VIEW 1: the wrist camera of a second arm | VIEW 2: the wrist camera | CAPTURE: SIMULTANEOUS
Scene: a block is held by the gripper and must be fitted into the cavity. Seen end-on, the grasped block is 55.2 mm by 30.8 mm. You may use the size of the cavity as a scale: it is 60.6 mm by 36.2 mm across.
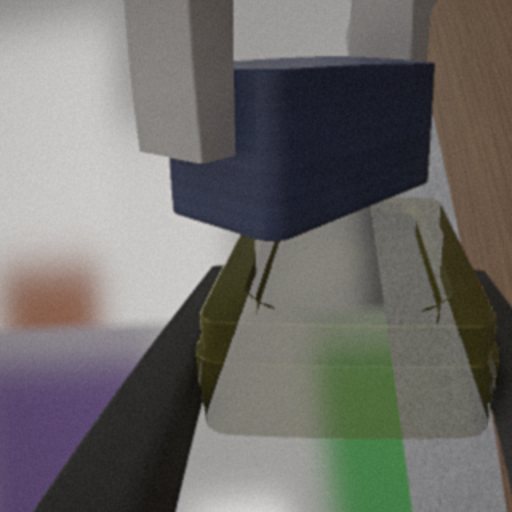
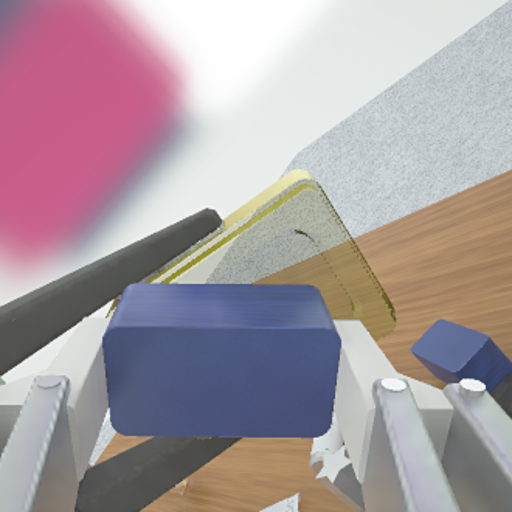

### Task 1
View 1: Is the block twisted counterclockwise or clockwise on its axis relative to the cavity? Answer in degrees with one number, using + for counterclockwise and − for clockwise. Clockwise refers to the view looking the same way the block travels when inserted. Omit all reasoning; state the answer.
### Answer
-36
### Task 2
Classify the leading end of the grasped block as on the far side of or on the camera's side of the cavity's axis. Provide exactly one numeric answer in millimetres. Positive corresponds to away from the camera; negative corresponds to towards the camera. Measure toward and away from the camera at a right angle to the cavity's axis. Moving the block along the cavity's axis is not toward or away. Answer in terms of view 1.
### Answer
-4.3
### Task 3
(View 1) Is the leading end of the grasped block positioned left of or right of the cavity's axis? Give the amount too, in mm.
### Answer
8.6 mm left
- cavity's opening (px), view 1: (349, 242)
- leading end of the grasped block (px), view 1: (310, 193)
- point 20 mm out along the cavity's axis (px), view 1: (351, 157)
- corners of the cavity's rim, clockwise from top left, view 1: (285, 202), (413, 205), (447, 303), (249, 300)
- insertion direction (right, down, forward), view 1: [-0.03, 0.91, 0.40]
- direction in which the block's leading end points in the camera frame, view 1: [-0.03, 0.91, 0.40]
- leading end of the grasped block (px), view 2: (221, 334)
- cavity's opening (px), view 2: (249, 329)
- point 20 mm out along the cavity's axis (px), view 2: (252, 359)
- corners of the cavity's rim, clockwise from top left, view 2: (137, 337), (303, 225), (364, 321), (205, 416)
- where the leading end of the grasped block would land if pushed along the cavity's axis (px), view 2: (222, 316)
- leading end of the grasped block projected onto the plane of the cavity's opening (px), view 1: (311, 249)
